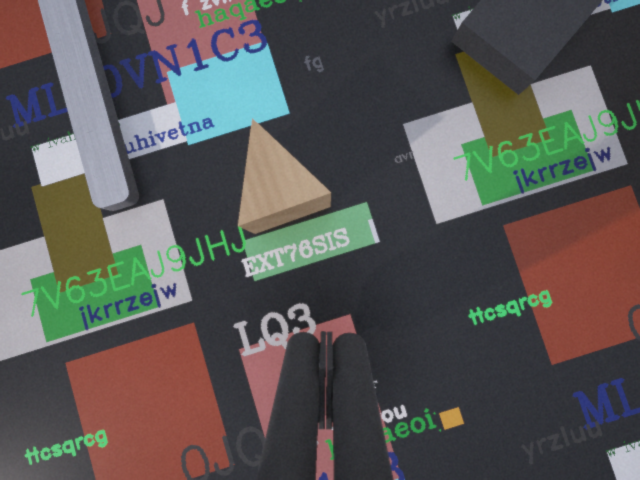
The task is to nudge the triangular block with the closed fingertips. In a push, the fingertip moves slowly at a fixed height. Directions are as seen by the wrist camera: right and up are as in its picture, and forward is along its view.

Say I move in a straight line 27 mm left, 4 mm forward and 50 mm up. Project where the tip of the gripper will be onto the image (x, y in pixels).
(245, 207)

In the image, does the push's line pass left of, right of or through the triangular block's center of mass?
Left of it

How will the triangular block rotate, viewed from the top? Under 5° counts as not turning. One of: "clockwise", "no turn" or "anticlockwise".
clockwise

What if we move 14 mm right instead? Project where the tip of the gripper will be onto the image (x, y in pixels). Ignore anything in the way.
(367, 357)

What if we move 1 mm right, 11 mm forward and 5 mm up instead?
(327, 333)

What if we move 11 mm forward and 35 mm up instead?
(325, 249)

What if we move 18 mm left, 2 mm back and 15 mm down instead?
(269, 406)
